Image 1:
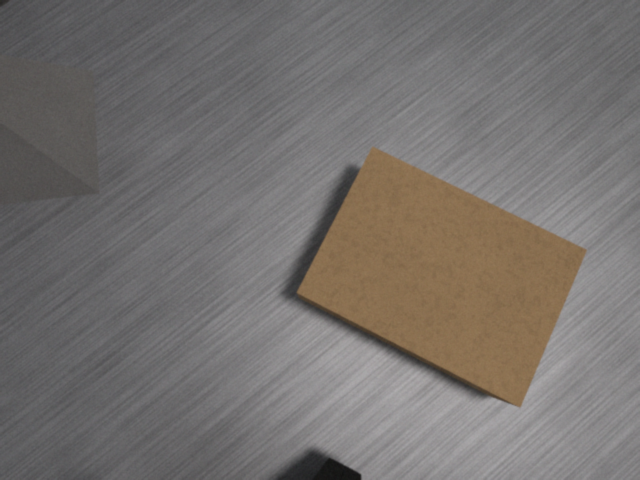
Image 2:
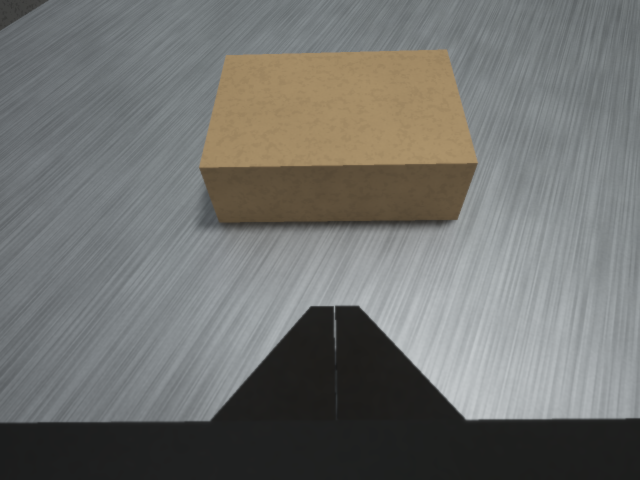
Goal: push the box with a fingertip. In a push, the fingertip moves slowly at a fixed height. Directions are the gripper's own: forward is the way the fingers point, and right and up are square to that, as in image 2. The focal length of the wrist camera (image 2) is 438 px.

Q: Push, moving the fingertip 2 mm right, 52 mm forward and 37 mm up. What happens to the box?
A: It slides along with almost no turn.

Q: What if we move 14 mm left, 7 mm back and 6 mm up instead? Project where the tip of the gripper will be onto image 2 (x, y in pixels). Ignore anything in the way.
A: (271, 317)

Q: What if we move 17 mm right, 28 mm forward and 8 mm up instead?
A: (393, 250)
